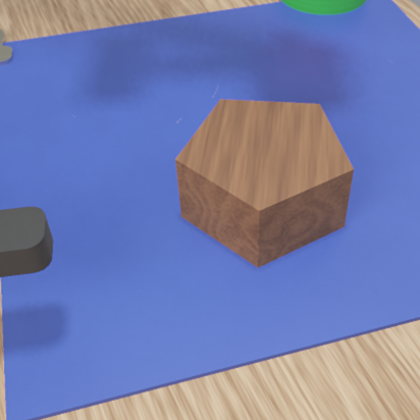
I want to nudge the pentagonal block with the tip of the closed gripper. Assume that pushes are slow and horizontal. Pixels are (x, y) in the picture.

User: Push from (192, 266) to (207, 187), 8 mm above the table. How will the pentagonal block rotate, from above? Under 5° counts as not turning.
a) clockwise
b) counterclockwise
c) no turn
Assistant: a
